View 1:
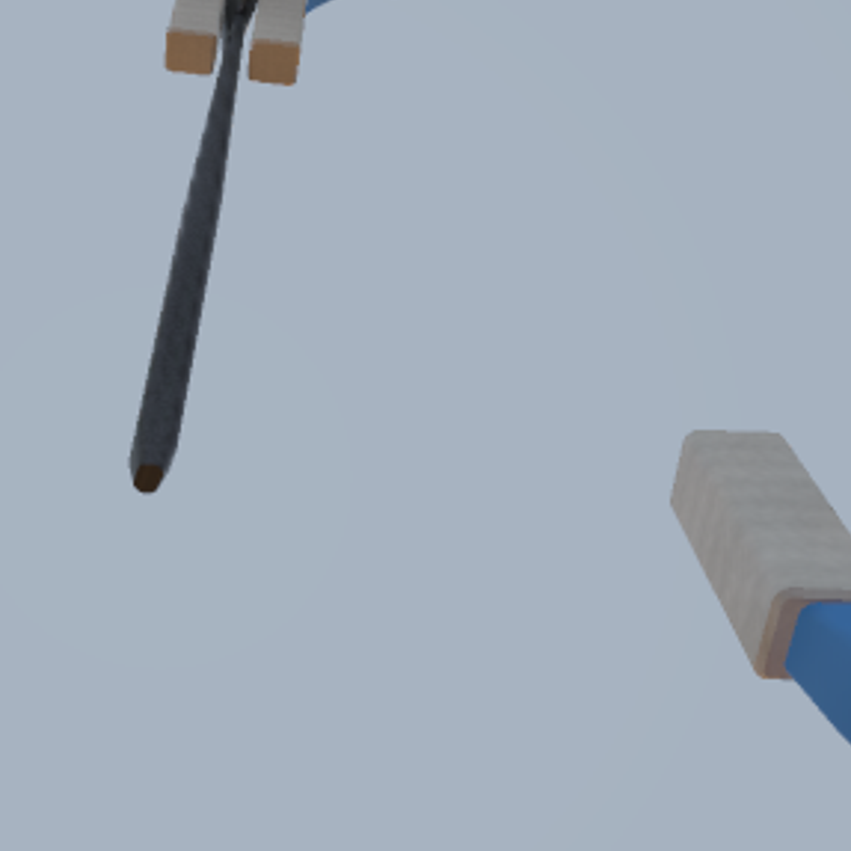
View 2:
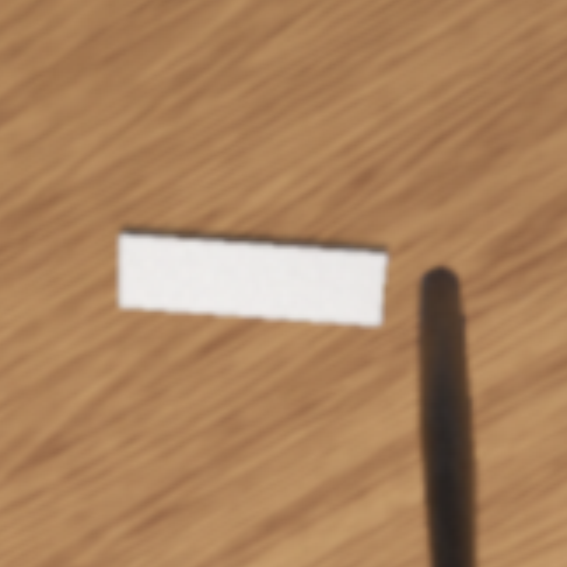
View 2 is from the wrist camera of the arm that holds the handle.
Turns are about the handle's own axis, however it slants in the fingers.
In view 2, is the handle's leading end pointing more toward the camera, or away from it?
Away

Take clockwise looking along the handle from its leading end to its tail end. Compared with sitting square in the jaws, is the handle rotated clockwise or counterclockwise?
Clockwise

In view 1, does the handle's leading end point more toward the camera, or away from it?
Toward
